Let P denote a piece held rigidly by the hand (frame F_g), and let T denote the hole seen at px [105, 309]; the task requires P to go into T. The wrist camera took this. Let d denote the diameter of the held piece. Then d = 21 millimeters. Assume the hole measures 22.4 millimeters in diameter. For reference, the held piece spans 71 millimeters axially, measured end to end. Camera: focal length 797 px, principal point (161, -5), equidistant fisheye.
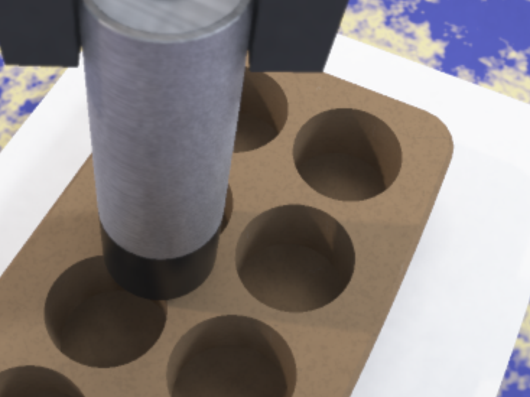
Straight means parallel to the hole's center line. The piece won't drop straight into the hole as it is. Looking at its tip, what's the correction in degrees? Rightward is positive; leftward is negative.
+4°

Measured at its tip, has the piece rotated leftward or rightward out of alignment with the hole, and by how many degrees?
Leftward, 4°

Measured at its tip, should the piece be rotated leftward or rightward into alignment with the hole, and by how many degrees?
Rightward, 4°

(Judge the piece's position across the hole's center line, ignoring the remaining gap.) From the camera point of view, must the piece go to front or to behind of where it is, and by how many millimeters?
To front, 9.1 mm

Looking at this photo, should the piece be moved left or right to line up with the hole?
It should be moved left.

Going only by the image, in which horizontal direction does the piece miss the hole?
Rightward
